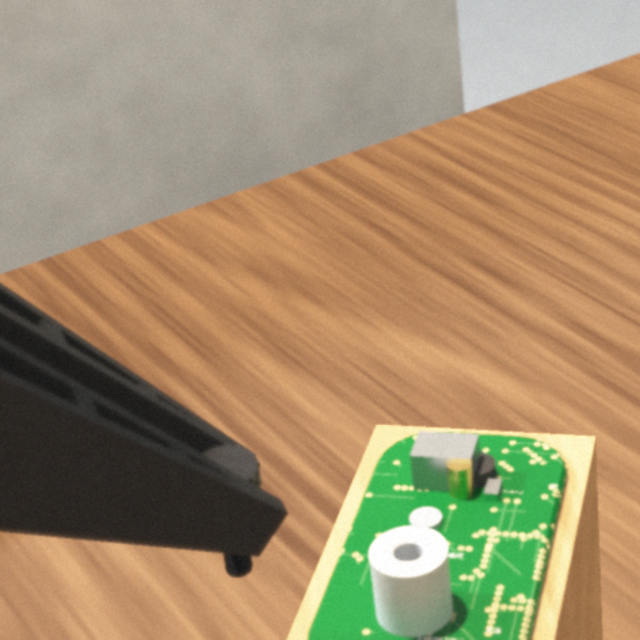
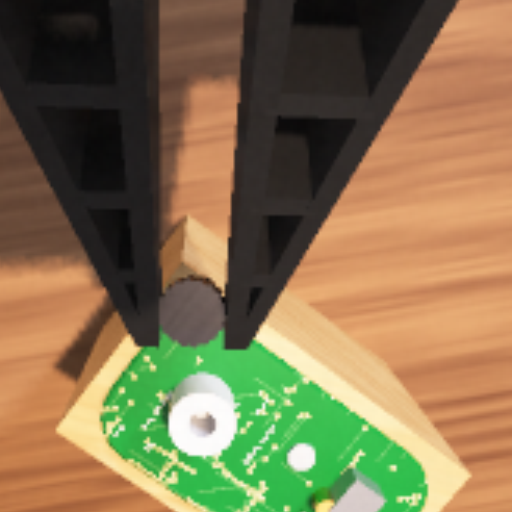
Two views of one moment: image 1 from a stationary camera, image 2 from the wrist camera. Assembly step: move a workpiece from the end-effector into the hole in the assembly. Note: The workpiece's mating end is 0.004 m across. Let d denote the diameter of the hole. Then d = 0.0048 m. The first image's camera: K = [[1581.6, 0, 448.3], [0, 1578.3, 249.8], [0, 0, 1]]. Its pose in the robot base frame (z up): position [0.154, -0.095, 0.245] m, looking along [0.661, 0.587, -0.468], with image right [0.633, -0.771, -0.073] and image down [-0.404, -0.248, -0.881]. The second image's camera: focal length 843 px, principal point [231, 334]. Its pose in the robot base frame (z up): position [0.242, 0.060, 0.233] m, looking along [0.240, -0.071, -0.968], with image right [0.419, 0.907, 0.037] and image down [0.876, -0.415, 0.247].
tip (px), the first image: [239, 568]
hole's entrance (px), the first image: [408, 550]
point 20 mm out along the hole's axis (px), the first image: [396, 441]
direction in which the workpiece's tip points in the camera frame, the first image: [0.04, 0.83, 0.55]
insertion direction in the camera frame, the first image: [0.07, 0.88, 0.47]
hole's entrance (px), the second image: [202, 425]
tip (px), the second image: [204, 288]
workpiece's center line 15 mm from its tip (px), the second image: [194, 307]
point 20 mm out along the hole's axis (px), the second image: [203, 471]
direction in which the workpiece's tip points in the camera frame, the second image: [0.06, -0.24, 0.97]
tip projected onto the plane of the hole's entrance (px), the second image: [203, 280]
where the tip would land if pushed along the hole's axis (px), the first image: [246, 607]
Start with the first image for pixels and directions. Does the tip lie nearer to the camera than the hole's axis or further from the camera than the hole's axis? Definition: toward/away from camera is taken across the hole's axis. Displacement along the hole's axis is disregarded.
nearer
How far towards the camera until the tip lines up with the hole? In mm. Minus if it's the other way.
-7.1
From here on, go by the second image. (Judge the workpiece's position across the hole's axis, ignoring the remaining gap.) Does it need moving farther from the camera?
Yes.
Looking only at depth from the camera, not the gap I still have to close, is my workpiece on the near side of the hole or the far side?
It's on the near side.
